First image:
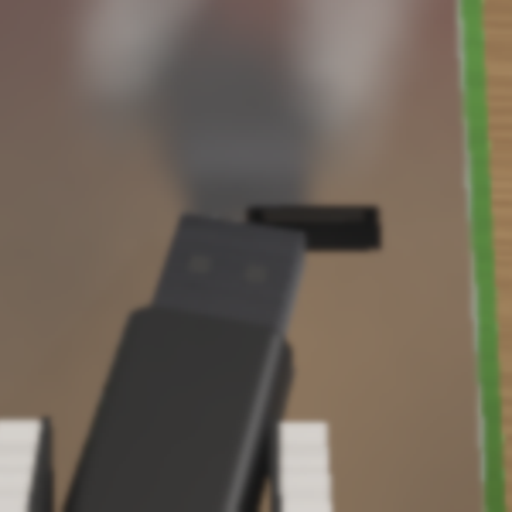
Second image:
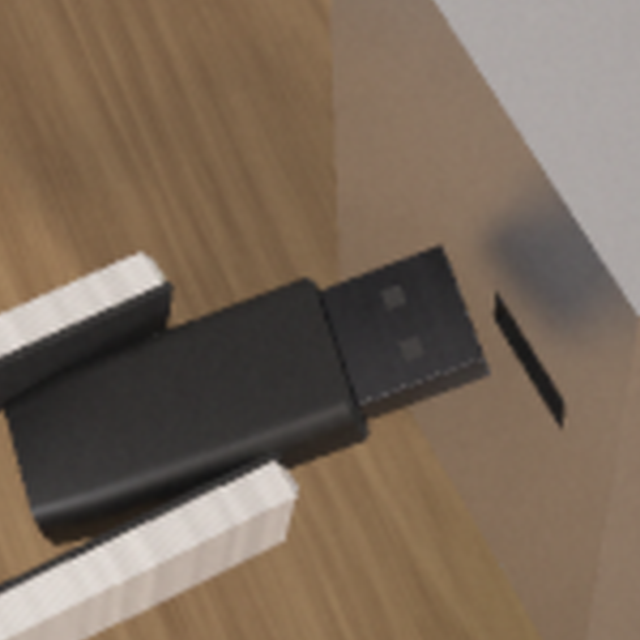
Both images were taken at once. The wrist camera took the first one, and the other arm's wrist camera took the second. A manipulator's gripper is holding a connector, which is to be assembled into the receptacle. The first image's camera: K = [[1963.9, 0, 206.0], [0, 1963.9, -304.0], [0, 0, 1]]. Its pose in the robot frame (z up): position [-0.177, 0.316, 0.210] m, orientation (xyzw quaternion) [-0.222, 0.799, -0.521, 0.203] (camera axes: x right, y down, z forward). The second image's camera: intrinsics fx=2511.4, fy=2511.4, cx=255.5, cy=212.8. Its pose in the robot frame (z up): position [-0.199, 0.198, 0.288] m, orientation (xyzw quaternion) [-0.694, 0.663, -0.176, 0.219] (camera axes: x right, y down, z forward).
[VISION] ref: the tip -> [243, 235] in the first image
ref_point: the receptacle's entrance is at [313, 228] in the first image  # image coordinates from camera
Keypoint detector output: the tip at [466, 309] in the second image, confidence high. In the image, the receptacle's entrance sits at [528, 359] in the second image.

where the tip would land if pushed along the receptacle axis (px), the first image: [246, 216]
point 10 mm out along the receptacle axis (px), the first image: [307, 298]
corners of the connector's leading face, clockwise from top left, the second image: [441, 242], [449, 261], [492, 376], [484, 359]
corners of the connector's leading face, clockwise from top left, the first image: [180, 209], [305, 230], [307, 261], [184, 240]
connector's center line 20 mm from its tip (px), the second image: [259, 387]
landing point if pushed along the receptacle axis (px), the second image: [495, 296]
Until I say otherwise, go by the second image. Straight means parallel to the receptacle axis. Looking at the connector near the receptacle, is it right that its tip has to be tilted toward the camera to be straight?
No
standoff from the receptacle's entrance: 2.9 mm
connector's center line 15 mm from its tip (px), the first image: [203, 370]
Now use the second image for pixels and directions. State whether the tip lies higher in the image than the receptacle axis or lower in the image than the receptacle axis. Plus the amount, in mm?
6.4 mm higher
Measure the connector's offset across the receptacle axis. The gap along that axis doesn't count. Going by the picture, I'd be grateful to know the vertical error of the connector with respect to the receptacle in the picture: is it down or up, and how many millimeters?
Up, 6.4 mm
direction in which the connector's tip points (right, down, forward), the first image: [0.25, -0.58, 0.77]
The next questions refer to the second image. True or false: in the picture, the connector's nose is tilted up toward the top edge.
False
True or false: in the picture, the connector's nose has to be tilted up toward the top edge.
True
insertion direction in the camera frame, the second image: [0.90, -0.38, 0.19]
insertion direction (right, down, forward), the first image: [0.11, -0.38, 0.92]
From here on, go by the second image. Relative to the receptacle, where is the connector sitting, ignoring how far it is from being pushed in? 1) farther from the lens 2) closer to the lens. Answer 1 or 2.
1
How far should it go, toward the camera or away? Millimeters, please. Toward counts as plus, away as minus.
+1.4 mm
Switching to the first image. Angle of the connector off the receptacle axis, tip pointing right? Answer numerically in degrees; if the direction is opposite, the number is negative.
+8
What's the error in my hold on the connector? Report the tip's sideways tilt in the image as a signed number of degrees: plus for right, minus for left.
8°
